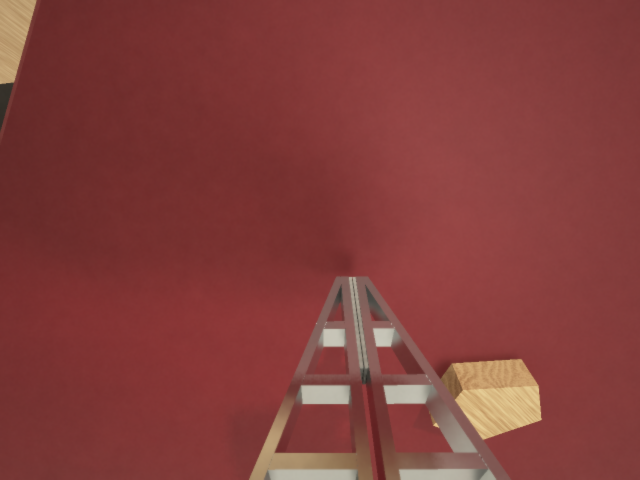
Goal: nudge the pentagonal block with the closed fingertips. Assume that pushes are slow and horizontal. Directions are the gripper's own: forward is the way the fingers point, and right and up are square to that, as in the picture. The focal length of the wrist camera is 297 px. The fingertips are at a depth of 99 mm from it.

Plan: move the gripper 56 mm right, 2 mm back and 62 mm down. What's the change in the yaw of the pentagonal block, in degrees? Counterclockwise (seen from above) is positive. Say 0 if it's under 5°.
0

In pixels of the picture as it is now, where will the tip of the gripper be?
(469, 389)

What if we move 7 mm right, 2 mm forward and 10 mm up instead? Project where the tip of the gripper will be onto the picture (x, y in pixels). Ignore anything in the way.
(375, 259)
